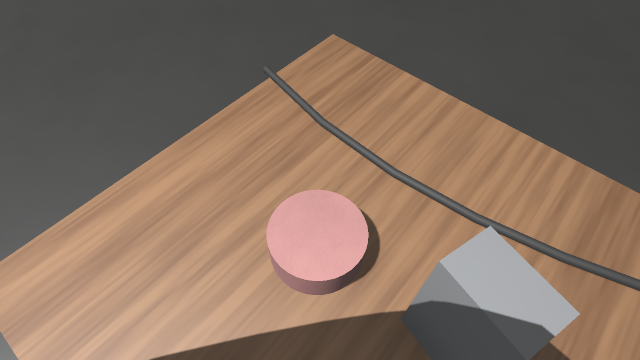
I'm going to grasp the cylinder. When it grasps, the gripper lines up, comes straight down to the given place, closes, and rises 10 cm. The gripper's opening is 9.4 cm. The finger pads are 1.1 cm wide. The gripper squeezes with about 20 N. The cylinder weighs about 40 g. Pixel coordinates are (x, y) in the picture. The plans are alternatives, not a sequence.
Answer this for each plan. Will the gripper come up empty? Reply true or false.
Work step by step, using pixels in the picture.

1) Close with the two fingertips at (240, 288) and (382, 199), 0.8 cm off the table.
Way in: clear.
The fingers overlap it by 1.2 cm from their tips.
Width at the pads: 5.2 cm
Once gripped, the pads press on it head-on.
Weight: about 40 g
Center of mass: (317, 240), 0.1 cm horizontally from the middle of where it's gripped
The pads can hold that.
Answer: false

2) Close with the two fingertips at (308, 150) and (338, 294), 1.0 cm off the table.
Way in: clear.
The fingers overlap it by 1.0 cm from their tips.
Width at the pads: 5.2 cm
Once gripped, the pads press on it head-on.
Weight: about 40 g
Center of mass: (317, 240), 0.5 cm horizontally from the middle of where it's gripped
The pads can hold that.
Answer: false

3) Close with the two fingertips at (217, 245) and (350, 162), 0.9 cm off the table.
Way in: clear.
The fingers overlap it by 1.1 cm from their tips.
They meet a corner or a slope.
That's too steep for friction to hold.
Answer: true

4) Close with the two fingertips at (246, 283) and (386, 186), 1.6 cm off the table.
Way in: clear.
The fingers overlap it by 0.4 cm from their tips.
Width at the pads: 5.2 cm
Once gripped, the pads press on it head-on.
Weight: about 40 g
Center of mass: (317, 240), 0.1 cm horizontally from the middle of where it's gripped
The pads can hold that.
Answer: false

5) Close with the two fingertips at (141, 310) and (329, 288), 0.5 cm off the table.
Way in: a finger hits the cylinder at (332, 266).
Answer: true

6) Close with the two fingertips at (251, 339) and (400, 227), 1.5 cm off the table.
Way in: clear.
The fingers overlap it by 0.5 cm from their tips.
They meet a corner or a slope.
That's too steep for friction to hold.
Answer: true

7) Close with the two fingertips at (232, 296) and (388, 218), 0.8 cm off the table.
Way in: clear.
The fingers overlap it by 1.2 cm from their tips.
Width at the pads: 5.2 cm
Once gripped, the pads press on it about 5° from head-on.
Weight: about 40 g
Center of mass: (317, 240), 0.6 cm horizontally from the middle of where it's gripped
The pads can hold that.
Answer: false

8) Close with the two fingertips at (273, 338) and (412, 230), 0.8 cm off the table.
Way in: clear.
The fingers overlap it by 1.3 cm from their tips.
They meet a corner or a slope.
That's too steep for friction to hold.
Answer: true
